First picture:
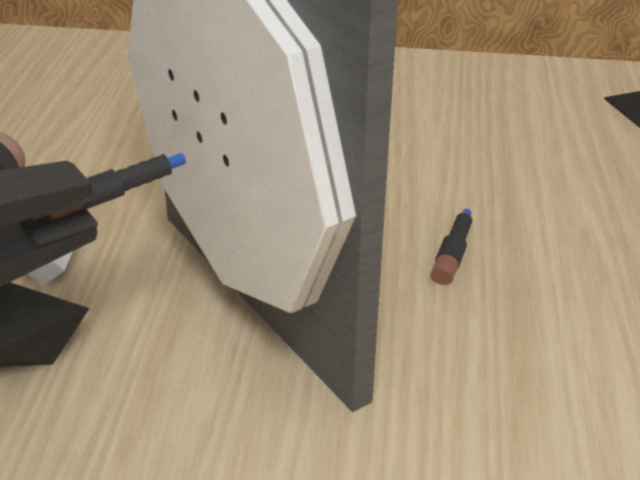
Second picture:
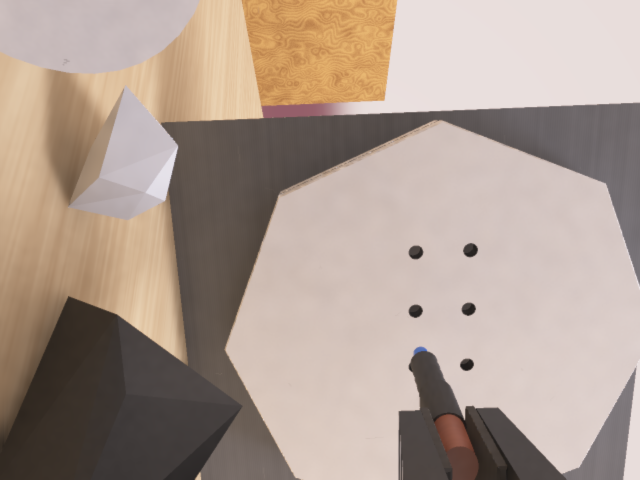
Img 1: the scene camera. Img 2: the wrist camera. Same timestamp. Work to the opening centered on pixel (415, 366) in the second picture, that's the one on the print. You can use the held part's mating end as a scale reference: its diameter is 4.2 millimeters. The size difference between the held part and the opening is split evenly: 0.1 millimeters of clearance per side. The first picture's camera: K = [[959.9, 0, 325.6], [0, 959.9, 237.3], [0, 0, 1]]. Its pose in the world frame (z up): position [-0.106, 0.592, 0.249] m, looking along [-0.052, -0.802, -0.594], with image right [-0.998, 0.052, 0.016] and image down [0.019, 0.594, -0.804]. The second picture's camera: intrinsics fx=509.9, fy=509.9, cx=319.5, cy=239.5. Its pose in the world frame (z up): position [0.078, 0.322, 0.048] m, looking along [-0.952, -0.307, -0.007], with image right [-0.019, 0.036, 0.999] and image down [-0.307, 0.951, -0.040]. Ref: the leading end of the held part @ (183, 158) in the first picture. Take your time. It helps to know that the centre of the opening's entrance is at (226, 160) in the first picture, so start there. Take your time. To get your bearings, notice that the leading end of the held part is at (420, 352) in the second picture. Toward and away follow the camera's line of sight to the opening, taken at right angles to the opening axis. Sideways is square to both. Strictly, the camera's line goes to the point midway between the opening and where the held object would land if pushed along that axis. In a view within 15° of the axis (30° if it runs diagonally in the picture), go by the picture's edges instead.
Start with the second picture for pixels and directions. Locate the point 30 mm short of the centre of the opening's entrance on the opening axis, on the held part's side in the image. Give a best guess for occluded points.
(436, 422)

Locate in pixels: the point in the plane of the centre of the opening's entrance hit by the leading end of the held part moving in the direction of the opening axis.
(413, 336)

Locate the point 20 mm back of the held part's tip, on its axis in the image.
(432, 388)

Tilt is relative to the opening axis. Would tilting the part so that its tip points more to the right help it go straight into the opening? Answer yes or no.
no

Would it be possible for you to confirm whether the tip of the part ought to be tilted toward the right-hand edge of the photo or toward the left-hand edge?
It ought to be tilted toward the left-hand edge.

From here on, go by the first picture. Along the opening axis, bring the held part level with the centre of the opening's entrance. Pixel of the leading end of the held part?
(211, 149)

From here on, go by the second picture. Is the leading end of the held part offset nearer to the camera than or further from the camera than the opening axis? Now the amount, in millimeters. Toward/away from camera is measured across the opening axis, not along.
9.8 mm nearer

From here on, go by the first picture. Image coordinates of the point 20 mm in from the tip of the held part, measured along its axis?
(130, 177)

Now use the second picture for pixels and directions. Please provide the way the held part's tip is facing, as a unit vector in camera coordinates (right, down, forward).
[0.04, -0.24, 0.97]

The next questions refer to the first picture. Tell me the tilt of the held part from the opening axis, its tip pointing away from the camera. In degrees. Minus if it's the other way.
-1

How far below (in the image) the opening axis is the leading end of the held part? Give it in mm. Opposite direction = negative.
-5.3

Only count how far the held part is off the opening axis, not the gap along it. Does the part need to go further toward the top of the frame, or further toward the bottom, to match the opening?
Further toward the bottom
